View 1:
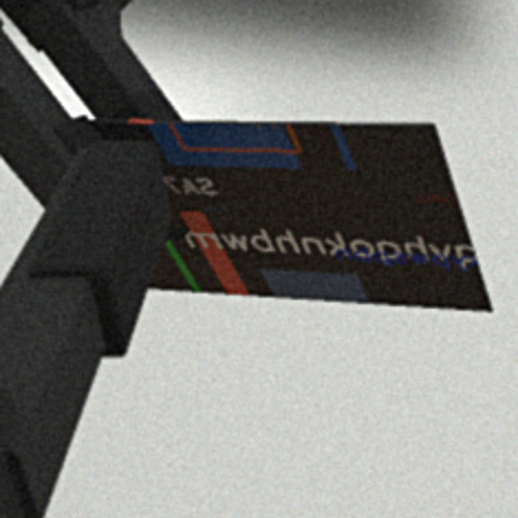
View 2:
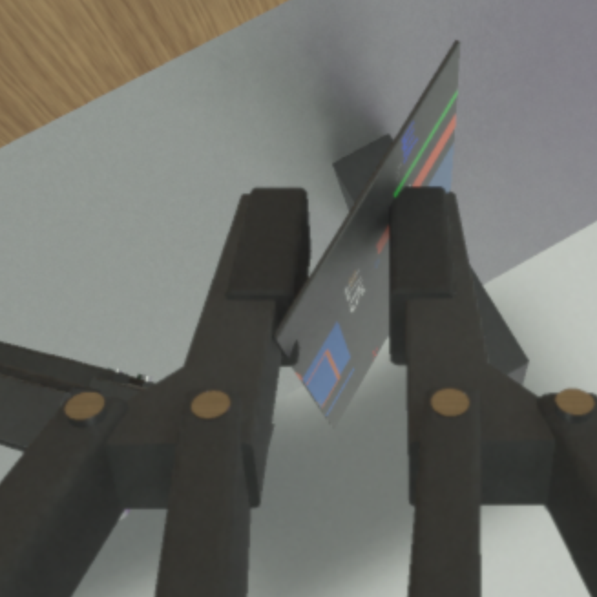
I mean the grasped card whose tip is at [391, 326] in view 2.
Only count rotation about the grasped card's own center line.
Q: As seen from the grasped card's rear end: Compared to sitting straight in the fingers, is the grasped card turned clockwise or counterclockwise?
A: clockwise

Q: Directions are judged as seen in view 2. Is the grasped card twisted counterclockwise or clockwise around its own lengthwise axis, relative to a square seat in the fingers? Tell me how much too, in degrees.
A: 29.8° clockwise

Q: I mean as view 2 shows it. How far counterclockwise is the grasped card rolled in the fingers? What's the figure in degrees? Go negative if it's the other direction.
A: -29.8
